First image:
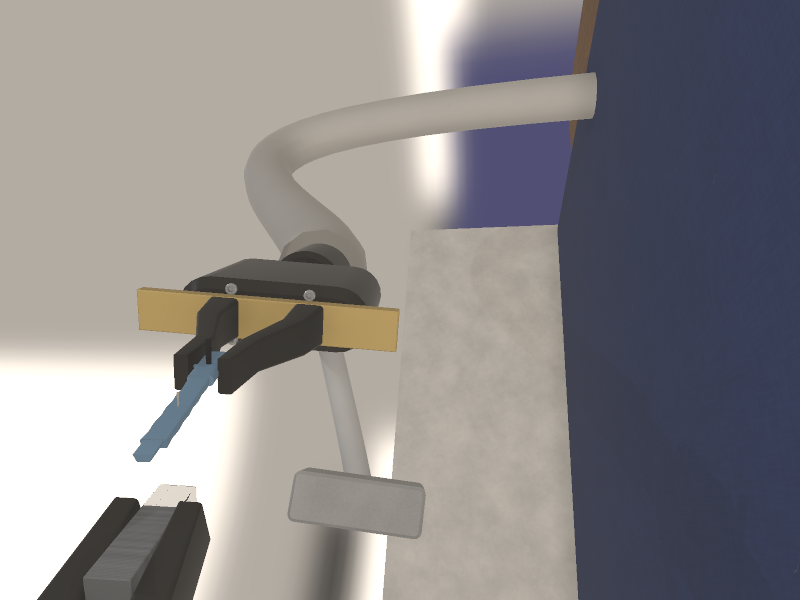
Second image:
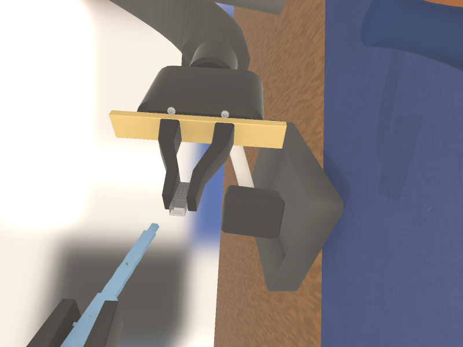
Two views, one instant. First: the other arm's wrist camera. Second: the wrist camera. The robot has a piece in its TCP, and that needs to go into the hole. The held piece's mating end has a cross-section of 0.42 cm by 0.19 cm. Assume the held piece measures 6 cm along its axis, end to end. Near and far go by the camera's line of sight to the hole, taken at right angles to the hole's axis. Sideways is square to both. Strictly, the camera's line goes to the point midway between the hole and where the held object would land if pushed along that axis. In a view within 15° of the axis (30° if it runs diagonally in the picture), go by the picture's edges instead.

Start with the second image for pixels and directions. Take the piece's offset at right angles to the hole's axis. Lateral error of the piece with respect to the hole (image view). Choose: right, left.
Left

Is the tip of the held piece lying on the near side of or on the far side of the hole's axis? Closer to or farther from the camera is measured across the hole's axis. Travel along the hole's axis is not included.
Far side

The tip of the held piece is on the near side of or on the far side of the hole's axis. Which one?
Far side

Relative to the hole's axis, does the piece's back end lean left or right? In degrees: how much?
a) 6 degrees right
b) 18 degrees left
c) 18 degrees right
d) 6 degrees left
d

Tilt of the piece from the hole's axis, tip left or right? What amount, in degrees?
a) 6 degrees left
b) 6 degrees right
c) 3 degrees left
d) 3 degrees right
b
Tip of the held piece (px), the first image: [143, 458]
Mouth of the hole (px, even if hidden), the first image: [179, 495]
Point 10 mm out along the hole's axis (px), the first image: [200, 466]
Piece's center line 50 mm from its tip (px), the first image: [209, 367]
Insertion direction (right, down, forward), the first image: [-0.02, 0.24, -0.97]
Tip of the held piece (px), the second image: [155, 224]
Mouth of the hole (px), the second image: [176, 212]
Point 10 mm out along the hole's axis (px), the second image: [171, 225]
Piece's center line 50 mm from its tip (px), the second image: [89, 324]
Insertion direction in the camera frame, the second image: [0.05, -0.48, 0.87]
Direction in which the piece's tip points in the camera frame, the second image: [0.17, -0.47, 0.86]
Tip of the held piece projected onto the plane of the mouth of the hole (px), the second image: [157, 218]
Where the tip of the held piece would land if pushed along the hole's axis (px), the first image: [130, 470]

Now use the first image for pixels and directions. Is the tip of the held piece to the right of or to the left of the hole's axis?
Left

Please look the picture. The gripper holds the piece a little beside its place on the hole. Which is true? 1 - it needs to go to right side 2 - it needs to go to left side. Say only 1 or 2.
1
